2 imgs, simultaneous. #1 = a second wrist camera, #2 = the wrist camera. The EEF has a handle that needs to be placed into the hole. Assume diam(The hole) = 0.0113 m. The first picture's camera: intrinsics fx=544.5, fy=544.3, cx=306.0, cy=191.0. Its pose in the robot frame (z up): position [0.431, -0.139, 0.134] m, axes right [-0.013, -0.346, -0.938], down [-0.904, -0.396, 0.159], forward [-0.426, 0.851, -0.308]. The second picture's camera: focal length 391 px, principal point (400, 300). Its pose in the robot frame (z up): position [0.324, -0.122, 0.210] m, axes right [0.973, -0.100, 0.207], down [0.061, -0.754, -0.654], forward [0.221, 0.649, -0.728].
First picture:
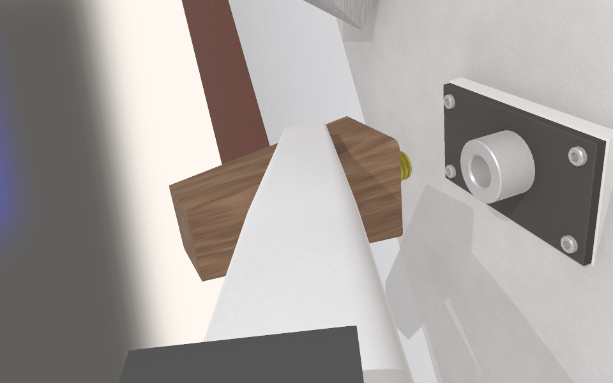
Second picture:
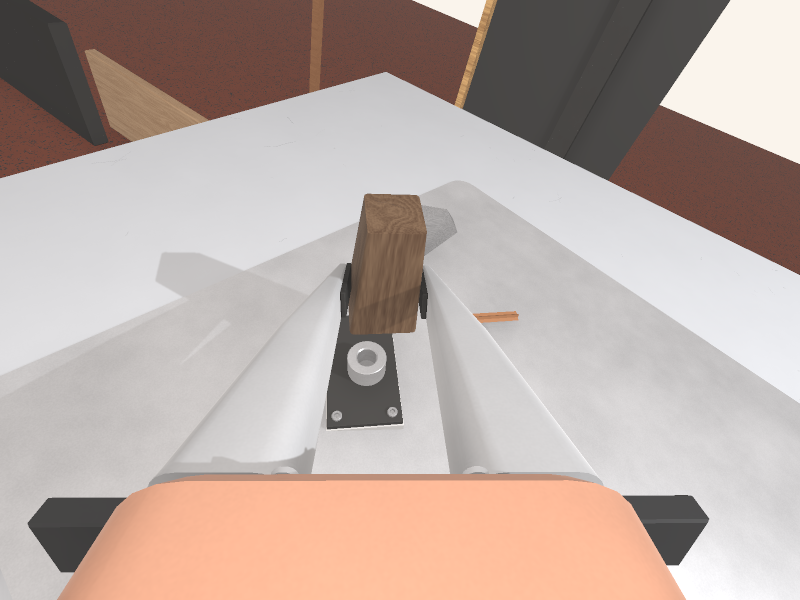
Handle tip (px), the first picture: (404, 164)
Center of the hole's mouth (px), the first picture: (479, 172)
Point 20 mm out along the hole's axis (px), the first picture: (428, 187)
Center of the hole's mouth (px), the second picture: (366, 356)
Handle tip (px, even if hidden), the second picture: (378, 319)
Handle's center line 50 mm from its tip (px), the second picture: (387, 257)
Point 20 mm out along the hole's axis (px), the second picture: (367, 336)
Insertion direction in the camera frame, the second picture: [-0.08, 0.65, 0.75]
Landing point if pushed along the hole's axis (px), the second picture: (376, 344)
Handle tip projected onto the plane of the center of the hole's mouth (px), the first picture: (464, 147)
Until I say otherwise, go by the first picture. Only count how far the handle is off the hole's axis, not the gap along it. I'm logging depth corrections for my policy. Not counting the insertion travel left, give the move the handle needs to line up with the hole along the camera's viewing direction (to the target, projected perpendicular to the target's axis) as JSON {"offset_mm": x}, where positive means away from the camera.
{"offset_mm": -4.3}
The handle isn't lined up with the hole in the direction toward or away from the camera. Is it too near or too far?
Too far
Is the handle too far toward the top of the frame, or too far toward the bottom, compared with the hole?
Too far toward the top
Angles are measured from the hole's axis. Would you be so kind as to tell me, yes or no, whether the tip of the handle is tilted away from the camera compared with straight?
Yes
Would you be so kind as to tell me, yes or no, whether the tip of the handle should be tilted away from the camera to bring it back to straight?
No
